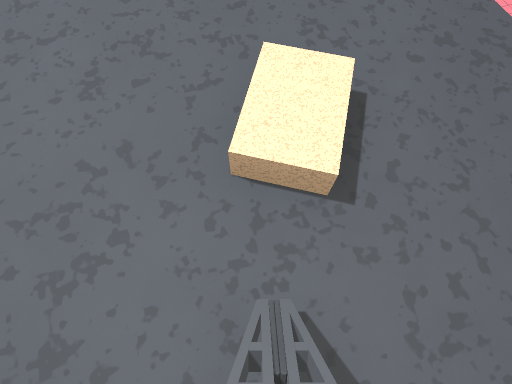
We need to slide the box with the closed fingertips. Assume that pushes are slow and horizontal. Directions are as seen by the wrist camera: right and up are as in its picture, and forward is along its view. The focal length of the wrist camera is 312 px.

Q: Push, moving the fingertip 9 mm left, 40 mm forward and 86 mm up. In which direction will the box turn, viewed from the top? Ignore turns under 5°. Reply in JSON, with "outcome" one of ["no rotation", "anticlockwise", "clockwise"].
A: {"outcome": "clockwise"}

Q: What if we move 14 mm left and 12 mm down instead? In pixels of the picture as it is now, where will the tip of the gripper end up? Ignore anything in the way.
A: (240, 334)
